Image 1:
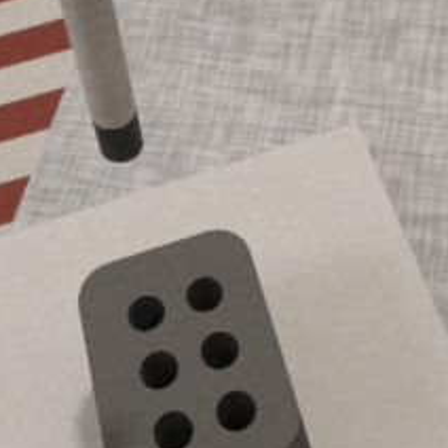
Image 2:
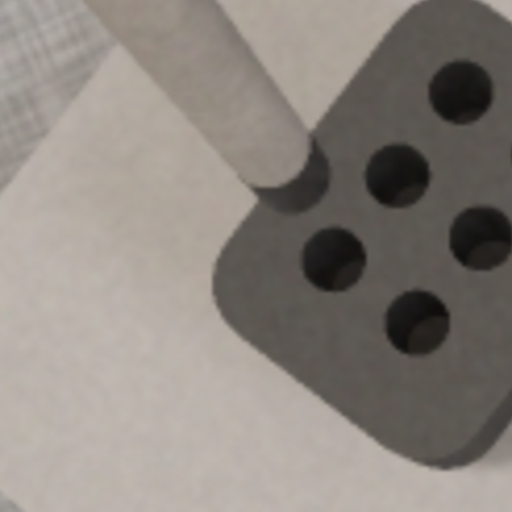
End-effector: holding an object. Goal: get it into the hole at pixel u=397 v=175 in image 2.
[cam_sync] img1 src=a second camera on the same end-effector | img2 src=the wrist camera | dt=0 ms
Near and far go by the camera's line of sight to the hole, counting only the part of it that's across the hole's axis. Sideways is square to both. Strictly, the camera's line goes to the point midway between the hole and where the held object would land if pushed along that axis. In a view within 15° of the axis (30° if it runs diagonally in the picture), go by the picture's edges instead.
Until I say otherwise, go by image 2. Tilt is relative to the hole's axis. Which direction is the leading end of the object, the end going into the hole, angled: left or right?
right
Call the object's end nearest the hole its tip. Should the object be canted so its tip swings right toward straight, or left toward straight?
Left
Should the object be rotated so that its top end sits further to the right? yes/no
yes
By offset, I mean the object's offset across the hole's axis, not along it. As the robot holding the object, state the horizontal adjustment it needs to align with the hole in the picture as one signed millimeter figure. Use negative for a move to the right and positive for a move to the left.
-4 mm
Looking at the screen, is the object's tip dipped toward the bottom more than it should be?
Yes
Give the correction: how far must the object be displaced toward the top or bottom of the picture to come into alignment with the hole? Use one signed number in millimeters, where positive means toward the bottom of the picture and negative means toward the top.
-12 mm
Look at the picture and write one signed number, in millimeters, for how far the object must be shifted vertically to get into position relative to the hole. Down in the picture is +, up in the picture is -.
-12 mm
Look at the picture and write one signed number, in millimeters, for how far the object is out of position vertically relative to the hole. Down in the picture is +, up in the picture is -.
+12 mm
